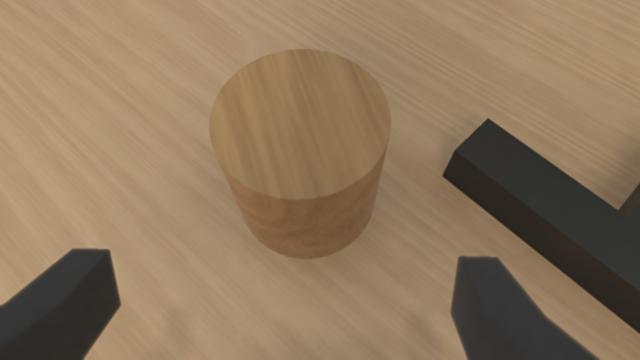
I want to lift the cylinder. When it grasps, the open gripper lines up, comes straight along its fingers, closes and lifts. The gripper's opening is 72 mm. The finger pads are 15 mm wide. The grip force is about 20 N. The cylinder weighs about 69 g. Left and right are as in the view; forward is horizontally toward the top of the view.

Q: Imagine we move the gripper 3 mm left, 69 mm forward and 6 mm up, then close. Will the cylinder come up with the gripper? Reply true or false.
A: false

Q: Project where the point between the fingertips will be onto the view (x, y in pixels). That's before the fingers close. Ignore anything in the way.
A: (281, 24)

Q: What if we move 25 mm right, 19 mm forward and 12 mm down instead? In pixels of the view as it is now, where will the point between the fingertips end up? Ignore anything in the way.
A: (389, 221)

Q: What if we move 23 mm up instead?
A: (270, 246)

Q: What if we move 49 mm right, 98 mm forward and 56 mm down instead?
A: (418, 84)

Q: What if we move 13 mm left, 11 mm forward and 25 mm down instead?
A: (246, 265)

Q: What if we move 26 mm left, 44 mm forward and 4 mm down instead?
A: (192, 122)

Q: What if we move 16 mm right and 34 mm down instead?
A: (350, 313)
